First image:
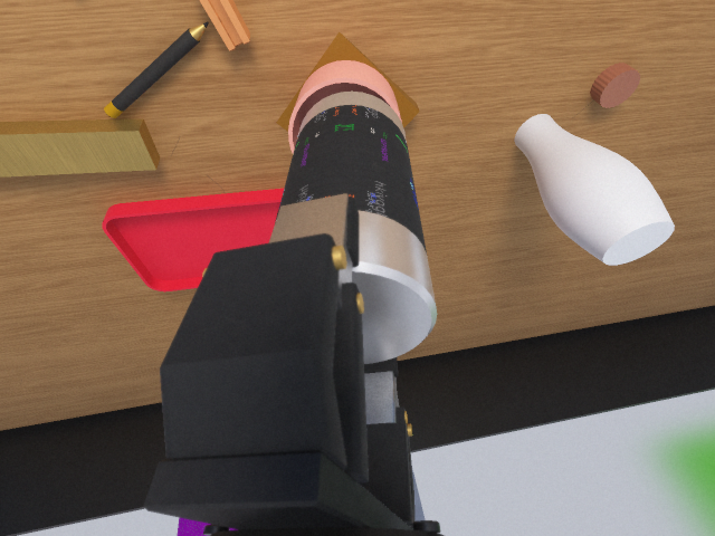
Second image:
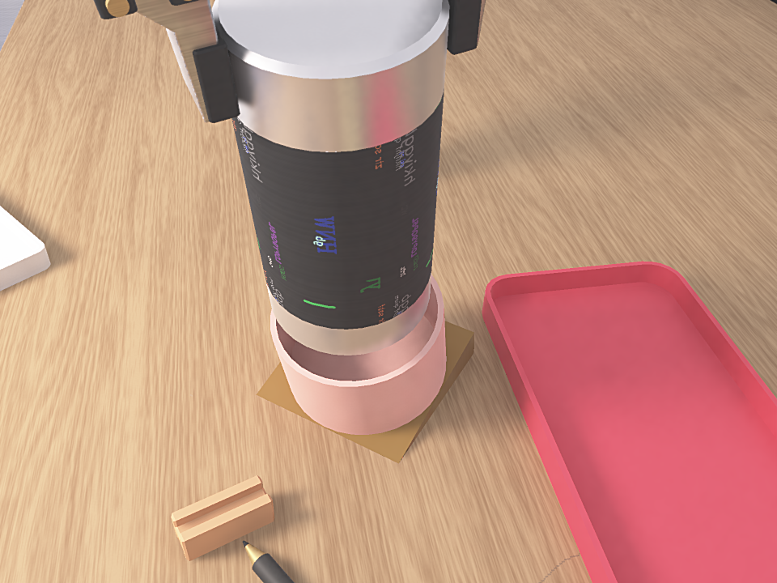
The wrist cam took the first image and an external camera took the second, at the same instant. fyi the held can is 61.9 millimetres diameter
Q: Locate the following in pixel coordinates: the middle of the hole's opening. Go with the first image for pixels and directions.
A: (346,140)
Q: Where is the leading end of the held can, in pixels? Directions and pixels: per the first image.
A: (352,145)
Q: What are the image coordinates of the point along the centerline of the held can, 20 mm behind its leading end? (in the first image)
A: (351,163)
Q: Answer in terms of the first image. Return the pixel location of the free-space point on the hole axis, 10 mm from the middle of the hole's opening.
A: (345,147)
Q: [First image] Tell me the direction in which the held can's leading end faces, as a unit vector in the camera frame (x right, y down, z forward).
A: [0.01, -0.74, 0.68]
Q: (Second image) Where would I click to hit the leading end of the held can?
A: (350,291)
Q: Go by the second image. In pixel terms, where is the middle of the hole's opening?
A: (356,310)
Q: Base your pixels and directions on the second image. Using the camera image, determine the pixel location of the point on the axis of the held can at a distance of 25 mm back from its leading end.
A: (347,248)
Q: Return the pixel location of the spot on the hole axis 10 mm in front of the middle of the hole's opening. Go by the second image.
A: (353,295)
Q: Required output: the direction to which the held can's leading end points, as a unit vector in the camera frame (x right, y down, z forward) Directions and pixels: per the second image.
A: [0.00, 0.62, 0.79]
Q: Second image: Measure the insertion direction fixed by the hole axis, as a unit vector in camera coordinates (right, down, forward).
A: [0.08, 0.61, 0.79]
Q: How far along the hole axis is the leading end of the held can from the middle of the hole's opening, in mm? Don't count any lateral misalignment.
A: 8.3 mm
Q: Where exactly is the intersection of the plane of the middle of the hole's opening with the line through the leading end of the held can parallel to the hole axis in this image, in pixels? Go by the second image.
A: (352,304)
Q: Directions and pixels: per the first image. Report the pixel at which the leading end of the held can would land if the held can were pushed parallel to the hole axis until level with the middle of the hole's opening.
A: (352,139)
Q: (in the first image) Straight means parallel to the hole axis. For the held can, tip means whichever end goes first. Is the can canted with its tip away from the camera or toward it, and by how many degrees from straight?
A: Tip toward the camera, 4.7°
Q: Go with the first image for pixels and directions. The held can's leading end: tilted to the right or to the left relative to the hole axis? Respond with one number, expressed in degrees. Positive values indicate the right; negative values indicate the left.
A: 0.5
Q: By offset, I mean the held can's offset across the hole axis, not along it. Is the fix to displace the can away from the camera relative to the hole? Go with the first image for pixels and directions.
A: Yes
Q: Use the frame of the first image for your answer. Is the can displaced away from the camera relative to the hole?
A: No
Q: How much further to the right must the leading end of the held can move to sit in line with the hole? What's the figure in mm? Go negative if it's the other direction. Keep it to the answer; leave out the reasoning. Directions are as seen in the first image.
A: -3.6
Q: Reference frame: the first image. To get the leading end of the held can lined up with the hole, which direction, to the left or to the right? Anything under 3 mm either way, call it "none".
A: Left
